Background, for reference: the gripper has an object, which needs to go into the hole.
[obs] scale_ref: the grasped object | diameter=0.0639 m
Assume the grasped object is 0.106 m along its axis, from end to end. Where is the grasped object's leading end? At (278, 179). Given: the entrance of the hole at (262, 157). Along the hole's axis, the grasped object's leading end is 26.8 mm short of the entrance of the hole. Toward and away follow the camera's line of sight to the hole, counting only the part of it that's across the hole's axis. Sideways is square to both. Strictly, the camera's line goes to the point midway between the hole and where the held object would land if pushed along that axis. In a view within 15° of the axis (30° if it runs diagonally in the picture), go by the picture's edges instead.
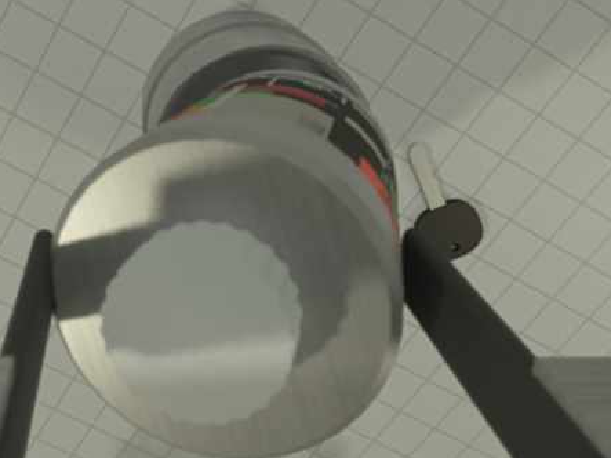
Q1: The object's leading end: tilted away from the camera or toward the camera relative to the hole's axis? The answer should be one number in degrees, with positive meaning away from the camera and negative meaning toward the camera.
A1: 14
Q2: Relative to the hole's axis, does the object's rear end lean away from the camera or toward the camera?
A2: toward
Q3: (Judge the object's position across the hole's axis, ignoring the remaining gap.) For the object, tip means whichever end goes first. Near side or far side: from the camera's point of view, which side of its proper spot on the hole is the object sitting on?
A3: Near side
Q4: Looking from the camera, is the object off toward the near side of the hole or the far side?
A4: Near side
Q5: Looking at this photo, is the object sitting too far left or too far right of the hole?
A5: It's sitting too far right.
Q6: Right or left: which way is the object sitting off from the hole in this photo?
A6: right
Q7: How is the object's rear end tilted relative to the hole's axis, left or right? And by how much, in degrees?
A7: 13 deg left
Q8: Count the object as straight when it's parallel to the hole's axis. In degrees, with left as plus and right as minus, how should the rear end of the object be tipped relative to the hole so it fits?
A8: -13°
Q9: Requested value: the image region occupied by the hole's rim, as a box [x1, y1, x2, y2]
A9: [161, 56, 365, 249]
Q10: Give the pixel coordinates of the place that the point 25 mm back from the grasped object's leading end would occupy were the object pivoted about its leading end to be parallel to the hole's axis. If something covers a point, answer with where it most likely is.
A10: (296, 212)
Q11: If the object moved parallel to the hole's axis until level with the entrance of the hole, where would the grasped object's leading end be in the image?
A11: (263, 150)
